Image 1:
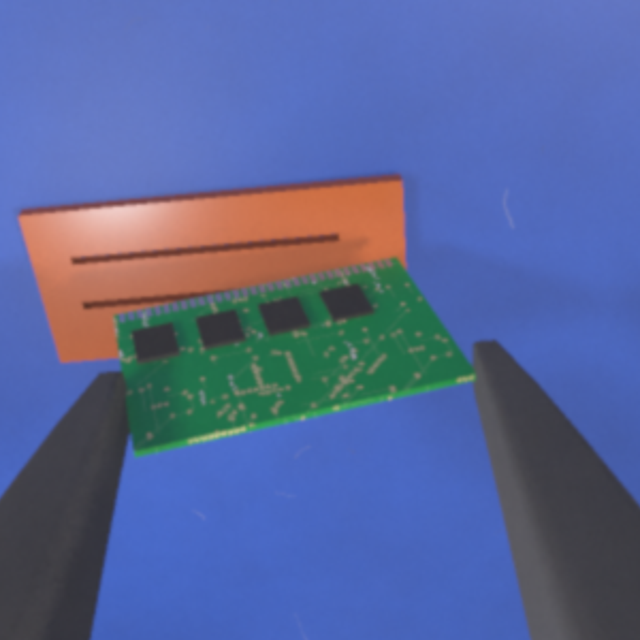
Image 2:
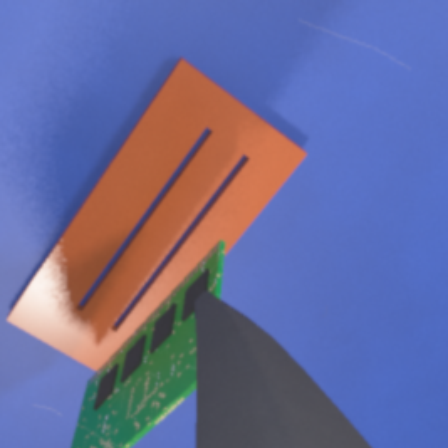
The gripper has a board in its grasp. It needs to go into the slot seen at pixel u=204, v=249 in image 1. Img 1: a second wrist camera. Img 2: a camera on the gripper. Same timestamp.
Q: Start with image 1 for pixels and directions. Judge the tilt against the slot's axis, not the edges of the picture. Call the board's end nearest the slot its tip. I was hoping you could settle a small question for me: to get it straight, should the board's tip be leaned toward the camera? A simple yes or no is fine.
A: Yes

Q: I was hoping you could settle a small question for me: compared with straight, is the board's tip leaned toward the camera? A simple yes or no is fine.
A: No

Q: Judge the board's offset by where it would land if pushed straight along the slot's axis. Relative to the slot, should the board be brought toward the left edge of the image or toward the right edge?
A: It should be brought toward the left edge.

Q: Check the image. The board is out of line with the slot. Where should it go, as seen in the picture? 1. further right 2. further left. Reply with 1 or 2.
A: 2

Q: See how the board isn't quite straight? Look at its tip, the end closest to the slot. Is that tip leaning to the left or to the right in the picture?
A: Left

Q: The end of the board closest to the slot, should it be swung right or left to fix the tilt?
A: It should be swung right.

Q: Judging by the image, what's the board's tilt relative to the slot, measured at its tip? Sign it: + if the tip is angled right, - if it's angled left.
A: -13°

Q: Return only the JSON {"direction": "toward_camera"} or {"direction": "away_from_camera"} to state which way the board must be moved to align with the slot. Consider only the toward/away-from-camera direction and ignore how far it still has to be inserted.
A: {"direction": "away_from_camera"}

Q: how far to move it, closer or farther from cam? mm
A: farther, 3.5 mm

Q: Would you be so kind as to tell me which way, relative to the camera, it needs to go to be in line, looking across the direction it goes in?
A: Away from the camera
